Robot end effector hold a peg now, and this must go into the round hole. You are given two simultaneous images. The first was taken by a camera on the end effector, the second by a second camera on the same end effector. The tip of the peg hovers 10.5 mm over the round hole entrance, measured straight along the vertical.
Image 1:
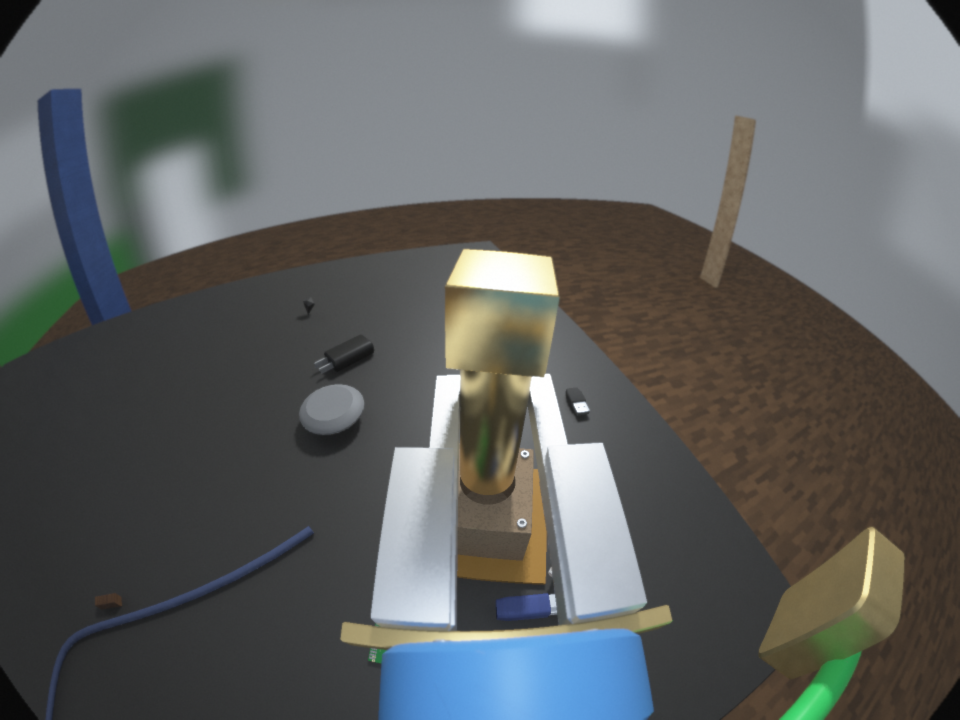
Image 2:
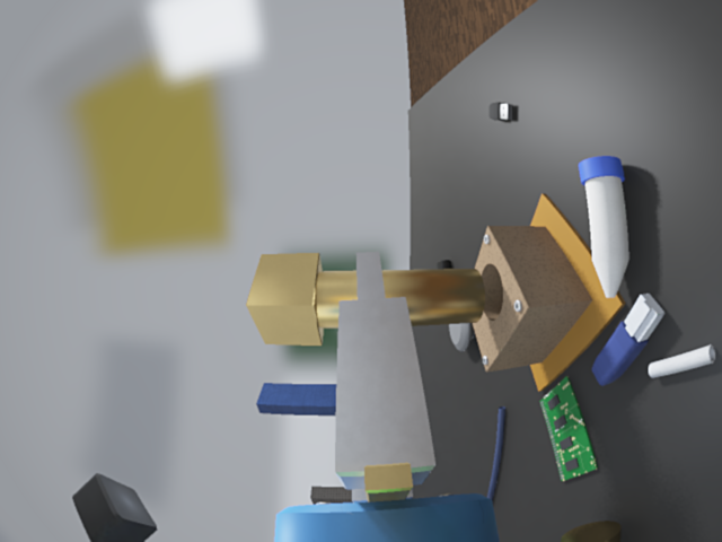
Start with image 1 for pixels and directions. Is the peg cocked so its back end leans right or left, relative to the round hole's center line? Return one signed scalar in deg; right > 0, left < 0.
1
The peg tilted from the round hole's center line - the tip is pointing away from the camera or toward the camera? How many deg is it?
1° toward
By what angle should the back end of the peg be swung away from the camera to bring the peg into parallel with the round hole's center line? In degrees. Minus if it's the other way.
-1
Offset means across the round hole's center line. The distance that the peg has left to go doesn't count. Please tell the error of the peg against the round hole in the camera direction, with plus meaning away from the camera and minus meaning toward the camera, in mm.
-1.3 mm
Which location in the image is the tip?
[487, 472]
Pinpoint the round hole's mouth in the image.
[487, 480]
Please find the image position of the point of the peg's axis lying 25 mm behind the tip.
[489, 443]
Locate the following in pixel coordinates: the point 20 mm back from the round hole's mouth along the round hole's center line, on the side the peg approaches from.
[488, 460]
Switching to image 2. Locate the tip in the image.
[474, 295]
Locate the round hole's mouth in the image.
[490, 292]
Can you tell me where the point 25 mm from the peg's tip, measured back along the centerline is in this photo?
[431, 297]
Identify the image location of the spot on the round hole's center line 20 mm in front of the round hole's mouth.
[458, 294]
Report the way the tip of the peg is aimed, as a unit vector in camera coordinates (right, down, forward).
[1.00, -0.02, 0.00]
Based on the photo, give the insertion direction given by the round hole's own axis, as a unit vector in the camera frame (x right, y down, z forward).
[1.00, -0.04, 0.00]
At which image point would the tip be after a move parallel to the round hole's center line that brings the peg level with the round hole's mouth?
[491, 294]
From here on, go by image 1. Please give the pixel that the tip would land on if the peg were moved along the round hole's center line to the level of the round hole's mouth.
[486, 482]
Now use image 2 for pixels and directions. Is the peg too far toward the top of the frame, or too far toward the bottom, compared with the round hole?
Too far toward the bottom
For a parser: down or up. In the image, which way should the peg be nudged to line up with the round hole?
up
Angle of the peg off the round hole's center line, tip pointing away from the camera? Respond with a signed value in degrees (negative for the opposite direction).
1
